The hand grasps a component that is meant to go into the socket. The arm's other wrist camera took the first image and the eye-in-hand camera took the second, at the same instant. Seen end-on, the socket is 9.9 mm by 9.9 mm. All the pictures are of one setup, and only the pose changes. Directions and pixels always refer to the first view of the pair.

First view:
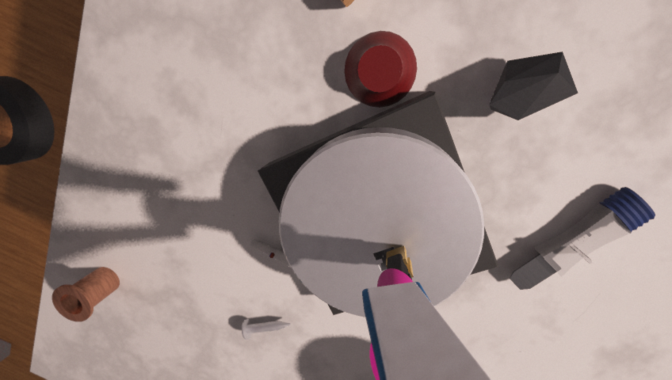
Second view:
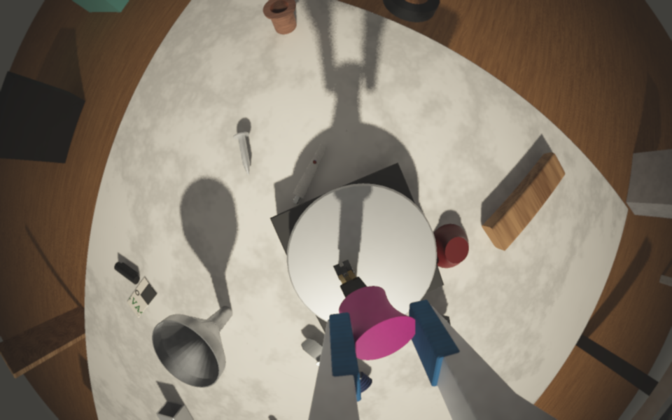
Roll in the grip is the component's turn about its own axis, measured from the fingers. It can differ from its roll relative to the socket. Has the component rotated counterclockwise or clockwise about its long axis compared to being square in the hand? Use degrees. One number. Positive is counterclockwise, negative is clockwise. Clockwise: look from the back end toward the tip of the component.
18
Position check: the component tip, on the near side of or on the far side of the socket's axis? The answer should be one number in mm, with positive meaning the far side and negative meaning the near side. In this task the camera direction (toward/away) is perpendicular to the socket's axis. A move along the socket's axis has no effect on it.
-1.7
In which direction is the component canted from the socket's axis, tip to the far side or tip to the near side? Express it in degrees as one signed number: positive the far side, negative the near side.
9
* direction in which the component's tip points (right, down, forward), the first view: [0.17, -0.16, 0.97]
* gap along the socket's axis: 1.2 mm

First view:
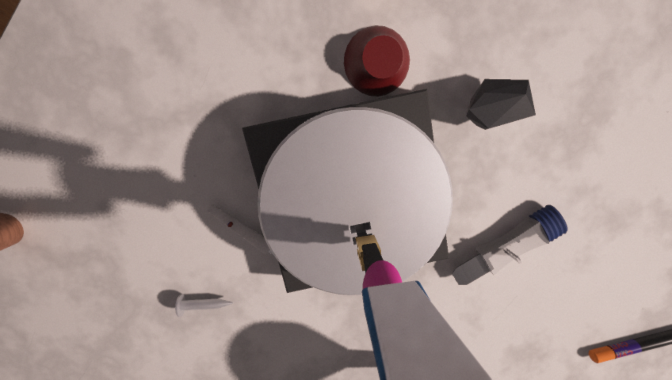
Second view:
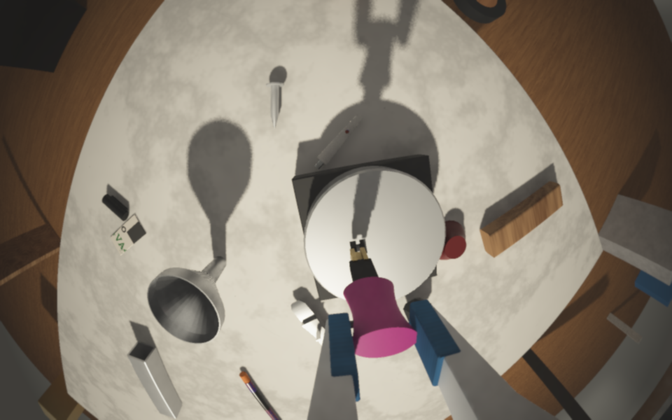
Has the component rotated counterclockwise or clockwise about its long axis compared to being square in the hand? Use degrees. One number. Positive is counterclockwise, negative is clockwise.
0
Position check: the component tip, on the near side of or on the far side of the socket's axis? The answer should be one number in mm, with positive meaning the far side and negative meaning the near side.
2.1
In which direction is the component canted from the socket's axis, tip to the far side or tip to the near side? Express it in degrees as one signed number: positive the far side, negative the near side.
0
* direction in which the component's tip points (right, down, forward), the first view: [-0.06, -0.24, 0.97]
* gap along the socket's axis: 9.0 mm

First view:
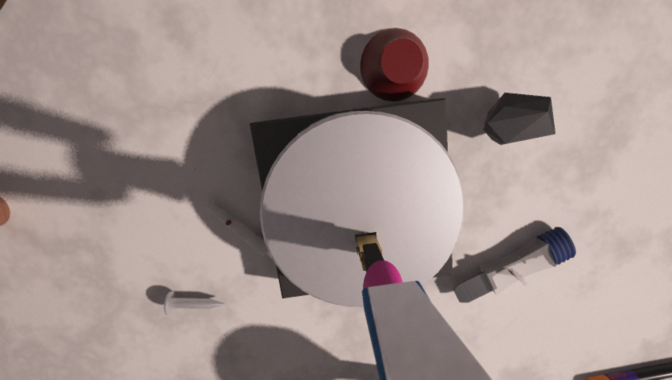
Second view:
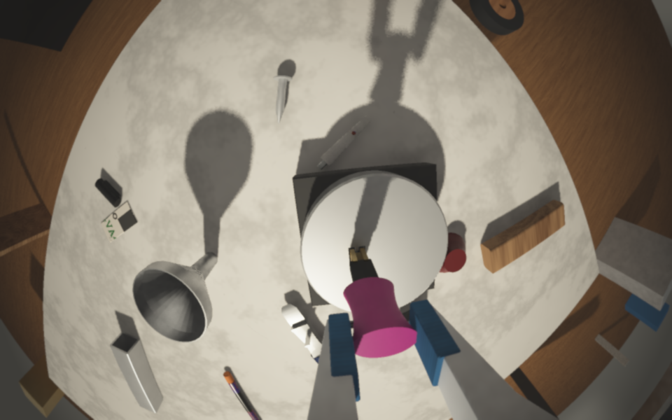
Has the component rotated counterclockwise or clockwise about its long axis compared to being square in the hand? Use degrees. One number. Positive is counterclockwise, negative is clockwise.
0
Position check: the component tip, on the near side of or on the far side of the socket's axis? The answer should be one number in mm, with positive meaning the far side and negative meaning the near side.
0.0
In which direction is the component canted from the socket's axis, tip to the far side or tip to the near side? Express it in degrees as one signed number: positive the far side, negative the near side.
0
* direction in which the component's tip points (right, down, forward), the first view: [-0.05, -0.24, 0.97]
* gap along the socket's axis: 0.9 mm

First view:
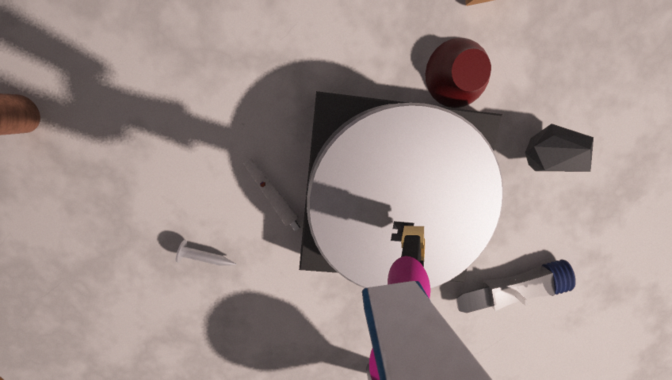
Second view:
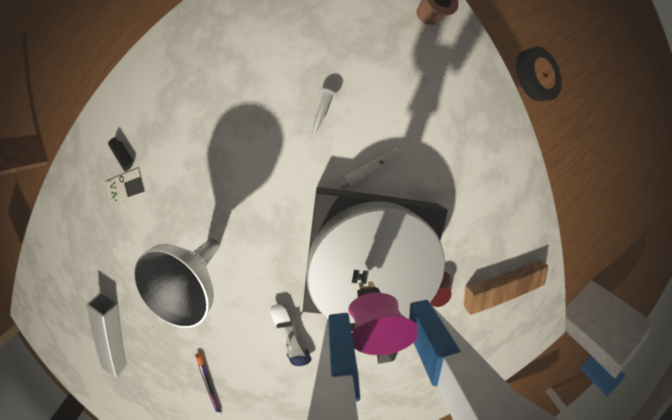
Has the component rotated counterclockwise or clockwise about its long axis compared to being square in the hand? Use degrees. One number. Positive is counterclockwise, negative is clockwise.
0
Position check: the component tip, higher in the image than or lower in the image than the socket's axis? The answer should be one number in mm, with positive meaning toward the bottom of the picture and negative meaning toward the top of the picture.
-2.5
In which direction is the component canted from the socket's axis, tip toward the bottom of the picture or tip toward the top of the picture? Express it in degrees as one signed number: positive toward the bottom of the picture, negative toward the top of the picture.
-5
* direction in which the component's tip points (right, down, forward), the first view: [0.27, -0.31, 0.91]
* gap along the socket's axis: 9.9 mm
